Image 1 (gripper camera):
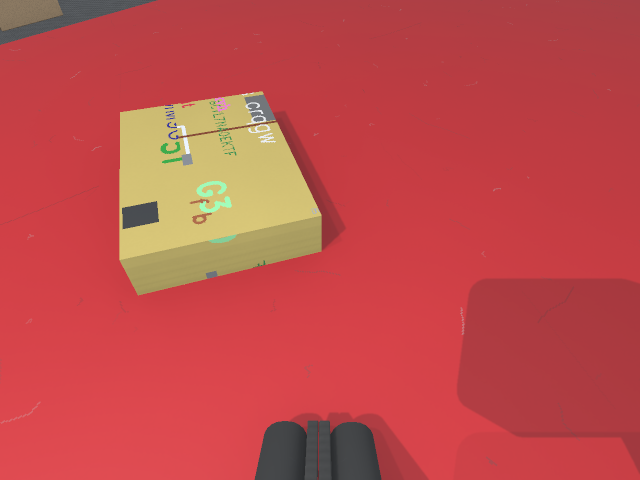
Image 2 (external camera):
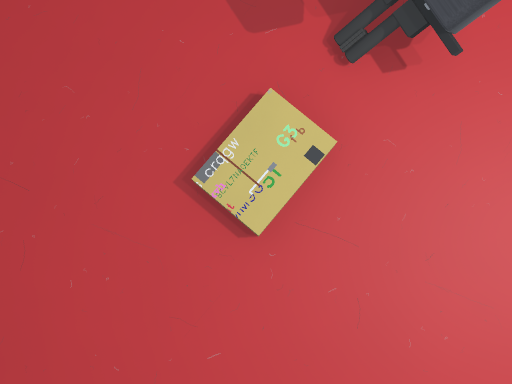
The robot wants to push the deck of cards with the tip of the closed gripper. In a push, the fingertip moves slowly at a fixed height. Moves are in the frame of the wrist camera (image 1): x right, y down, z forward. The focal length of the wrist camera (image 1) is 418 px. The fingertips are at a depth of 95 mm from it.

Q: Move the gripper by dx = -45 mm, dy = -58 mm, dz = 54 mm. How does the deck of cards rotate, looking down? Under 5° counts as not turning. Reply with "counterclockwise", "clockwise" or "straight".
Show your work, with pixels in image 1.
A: The push goes from (318, 437) to (194, 204).
In image 1, it goes mostly up.
The center of mass is at (211, 175). Projected to the push's height, it's at (212, 180).
The push's line passes left of the center of mass.
Pushing up, left of the center of mass, turns it clockwise.
Answer: clockwise
